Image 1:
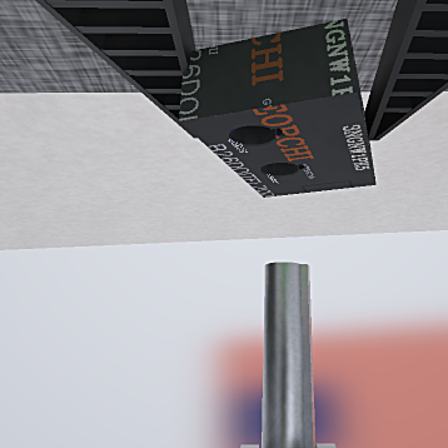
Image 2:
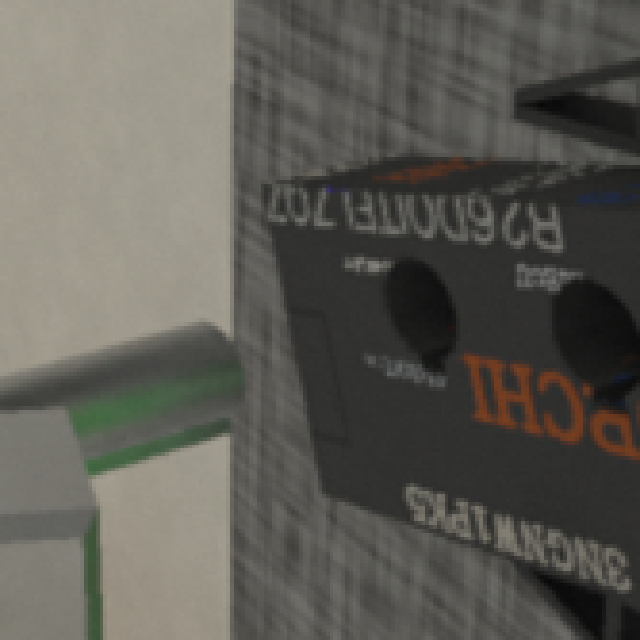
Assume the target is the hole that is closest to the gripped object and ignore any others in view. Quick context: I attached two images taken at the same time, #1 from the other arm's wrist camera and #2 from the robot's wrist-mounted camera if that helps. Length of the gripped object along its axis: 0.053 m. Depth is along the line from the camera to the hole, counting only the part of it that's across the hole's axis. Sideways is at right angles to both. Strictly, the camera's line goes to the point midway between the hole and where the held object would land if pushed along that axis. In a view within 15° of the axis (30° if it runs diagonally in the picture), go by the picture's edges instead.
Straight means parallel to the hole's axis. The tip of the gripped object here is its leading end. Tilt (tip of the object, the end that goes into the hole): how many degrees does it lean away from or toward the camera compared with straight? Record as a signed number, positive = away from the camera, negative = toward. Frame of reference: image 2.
5°
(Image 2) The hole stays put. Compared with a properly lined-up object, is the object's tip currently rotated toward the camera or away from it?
The tip is rotated 5° away from the camera.
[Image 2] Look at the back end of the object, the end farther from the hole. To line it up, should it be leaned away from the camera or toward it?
Away
